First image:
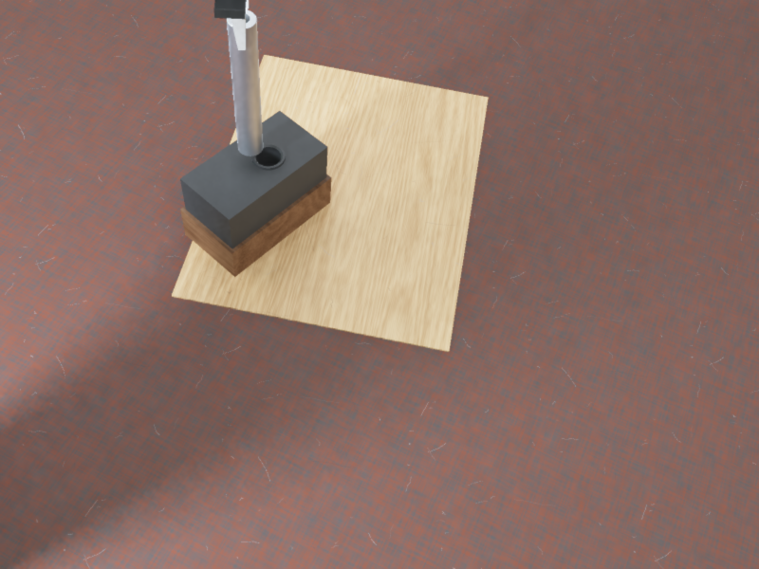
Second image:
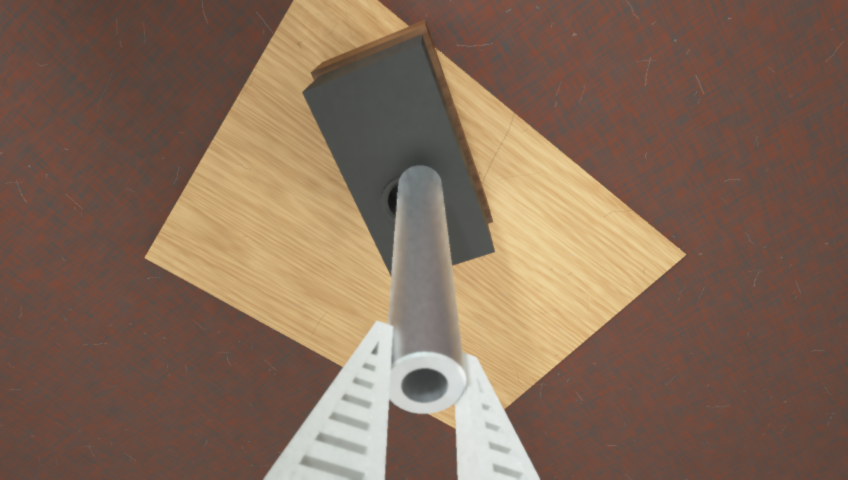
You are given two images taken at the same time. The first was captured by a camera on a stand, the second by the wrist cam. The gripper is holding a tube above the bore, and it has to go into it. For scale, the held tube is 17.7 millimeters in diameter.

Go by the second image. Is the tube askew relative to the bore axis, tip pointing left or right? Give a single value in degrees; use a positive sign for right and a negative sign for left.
-1
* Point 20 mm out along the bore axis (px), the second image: [407, 223]
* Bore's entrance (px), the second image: [408, 202]
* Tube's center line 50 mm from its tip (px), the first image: [246, 93]
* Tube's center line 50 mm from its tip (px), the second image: [421, 247]
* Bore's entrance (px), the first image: [268, 155]
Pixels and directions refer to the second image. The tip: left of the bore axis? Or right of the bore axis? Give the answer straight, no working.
Right
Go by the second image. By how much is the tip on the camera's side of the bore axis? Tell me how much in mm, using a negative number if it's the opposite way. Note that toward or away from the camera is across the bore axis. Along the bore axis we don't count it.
11
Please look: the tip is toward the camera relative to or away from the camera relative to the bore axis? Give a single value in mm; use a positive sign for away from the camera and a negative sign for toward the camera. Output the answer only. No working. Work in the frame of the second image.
-11
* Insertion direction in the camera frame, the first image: [-0.08, 0.54, 0.84]
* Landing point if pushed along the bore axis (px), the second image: [420, 178]
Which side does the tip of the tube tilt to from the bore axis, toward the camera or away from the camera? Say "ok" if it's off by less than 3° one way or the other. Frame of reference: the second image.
ok
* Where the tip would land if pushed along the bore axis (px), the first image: [251, 154]
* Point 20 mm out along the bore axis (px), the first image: [267, 135]
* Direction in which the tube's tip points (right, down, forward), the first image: [-0.08, 0.56, 0.83]
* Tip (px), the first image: [250, 146]
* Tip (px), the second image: [420, 186]
